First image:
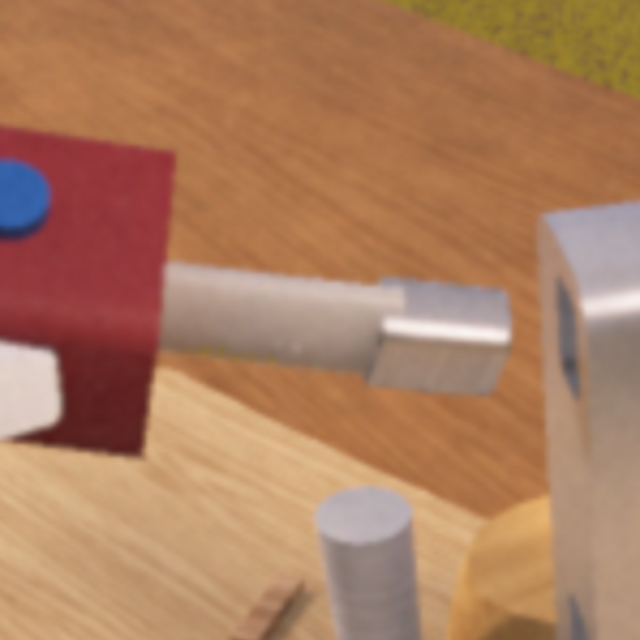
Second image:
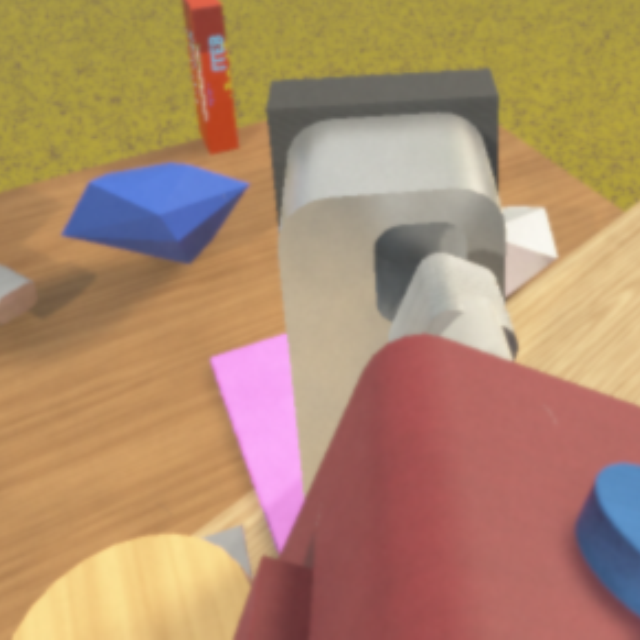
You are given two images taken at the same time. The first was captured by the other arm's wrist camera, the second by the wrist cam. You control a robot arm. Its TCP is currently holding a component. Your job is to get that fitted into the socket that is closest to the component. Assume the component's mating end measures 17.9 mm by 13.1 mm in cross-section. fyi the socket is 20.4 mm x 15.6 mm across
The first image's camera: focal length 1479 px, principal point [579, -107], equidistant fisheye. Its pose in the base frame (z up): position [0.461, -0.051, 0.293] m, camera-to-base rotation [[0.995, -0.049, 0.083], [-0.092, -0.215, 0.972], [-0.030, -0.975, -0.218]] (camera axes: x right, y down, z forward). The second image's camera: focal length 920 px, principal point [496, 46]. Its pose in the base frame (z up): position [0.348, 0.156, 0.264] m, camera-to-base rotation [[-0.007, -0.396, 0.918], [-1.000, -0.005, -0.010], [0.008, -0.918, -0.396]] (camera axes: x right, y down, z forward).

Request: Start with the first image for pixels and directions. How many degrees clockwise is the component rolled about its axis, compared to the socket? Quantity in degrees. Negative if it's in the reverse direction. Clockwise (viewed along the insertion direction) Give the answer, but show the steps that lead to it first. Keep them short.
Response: Across its tip, its midline runs from [494, 313] to [500, 374]
Matched to the socket, that would run from [490, 326] to [504, 361]
So it's rolled about 26° clockwise
Answer: 26

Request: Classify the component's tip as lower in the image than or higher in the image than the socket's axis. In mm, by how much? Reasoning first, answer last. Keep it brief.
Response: Tip at [497, 343], socket at [567, 338]
Gap along the axis ≈ 12.4 mm
Pushed straight in, it lands at [570, 333]
Its miss has a component of 4.7 px up in the image
Scale that way ≈ 5.85 px/mm
Offset = 4.7 / 5.85 = 0.8 mm
Answer: higher, 0.8 mm

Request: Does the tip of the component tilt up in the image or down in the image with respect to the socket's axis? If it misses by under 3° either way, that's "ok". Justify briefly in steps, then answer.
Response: Tip at [497, 343]
50 mm back along its center line: [193, 311]
If it were straight, that would be at [194, 376]
The difference has a component of 64.0 px up in the image
At about 6.13 px/mm, that's 64.0 / 6.13 = 10.4 mm
Its rear end leans asin(10.4 / 50) = 12° that way, so its tip points down in the image
Answer: down

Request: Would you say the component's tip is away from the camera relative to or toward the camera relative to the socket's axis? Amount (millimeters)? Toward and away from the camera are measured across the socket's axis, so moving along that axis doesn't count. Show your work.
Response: The first image: tip at [497, 343], socket at [567, 338]
The second image: tip at [442, 309], socket at [421, 274]
Let g be the gap along the axis, d the offset away from the first image's camera, and s the offset downward in the first image
s ≈ -0.8 mm
In the first image it looks 11.6 mm out along the axis: 0.98 g + 0.18 d = 11.6
In the second image it looks 2.6 mm across the axis (right is positive): -0.9 d + 0.44 s = 2.6
Solving: g = 12.4 mm, d = -3.3 mm
Answer: toward, 3.3 mm

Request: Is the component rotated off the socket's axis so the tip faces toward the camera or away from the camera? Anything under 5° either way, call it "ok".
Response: away

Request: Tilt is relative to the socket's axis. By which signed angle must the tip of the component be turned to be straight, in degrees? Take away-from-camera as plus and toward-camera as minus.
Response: -7°

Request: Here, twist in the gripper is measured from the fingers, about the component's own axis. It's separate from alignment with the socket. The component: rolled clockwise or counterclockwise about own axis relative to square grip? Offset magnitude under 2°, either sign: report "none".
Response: clockwise
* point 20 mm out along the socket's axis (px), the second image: [431, 356]
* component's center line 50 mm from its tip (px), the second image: [485, 522]
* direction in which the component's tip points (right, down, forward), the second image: [-0.15, -0.16, 0.98]
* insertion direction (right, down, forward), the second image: [-0.15, -0.39, 0.91]
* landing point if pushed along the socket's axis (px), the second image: [435, 261]
